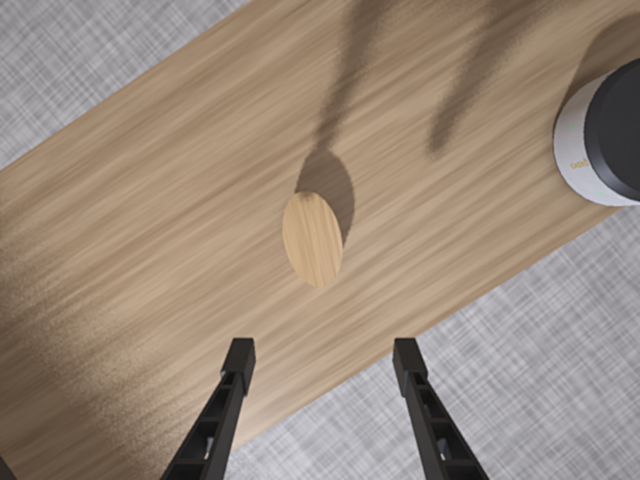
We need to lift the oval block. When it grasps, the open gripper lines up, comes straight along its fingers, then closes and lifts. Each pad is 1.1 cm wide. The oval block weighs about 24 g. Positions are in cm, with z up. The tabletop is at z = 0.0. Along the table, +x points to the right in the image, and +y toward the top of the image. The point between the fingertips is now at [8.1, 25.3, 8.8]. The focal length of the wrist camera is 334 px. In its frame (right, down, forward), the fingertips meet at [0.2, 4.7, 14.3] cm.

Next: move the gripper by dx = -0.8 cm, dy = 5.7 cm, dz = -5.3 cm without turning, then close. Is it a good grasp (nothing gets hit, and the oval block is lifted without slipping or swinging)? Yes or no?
No

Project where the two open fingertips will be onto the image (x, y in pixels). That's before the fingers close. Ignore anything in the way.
[258, 218] and [360, 218]

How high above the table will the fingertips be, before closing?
3.5 cm

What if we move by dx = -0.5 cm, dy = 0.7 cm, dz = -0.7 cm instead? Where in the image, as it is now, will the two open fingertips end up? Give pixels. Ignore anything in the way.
[246, 329] and [378, 329]

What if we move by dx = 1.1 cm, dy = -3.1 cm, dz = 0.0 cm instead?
[282, 418] and [418, 419]

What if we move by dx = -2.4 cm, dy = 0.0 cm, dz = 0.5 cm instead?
[196, 353] and [337, 353]

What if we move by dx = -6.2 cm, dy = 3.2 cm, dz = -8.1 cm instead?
[187, 257] and [274, 256]

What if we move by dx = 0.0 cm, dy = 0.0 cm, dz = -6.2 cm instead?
[275, 311] and [371, 311]

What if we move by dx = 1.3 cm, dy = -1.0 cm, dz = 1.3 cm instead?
[283, 387] and [434, 387]

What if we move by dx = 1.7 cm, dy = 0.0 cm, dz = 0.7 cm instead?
[293, 356] and [438, 356]

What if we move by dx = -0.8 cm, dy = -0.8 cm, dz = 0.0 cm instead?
[236, 368] and [373, 368]
